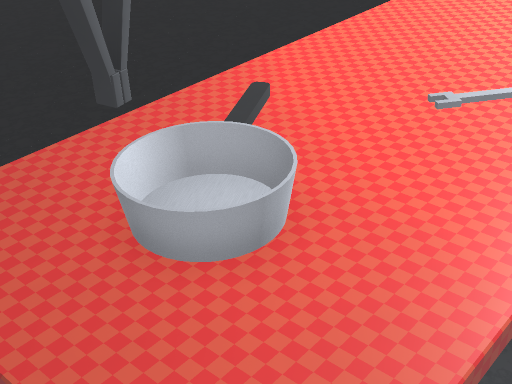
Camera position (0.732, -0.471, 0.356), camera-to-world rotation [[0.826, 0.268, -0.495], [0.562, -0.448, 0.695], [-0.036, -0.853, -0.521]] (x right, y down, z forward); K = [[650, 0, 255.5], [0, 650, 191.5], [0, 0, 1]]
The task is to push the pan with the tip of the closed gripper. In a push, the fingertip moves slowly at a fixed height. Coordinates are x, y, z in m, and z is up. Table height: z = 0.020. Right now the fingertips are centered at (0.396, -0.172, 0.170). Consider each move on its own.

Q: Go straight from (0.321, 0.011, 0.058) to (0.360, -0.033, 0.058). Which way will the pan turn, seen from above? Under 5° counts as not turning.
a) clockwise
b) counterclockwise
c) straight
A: c

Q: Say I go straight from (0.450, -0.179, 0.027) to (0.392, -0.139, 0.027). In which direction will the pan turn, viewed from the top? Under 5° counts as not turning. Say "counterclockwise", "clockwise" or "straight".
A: clockwise

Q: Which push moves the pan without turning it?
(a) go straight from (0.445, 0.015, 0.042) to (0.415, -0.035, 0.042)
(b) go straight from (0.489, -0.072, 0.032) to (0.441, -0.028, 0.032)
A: (a)

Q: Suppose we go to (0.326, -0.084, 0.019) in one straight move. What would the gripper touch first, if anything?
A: The pan
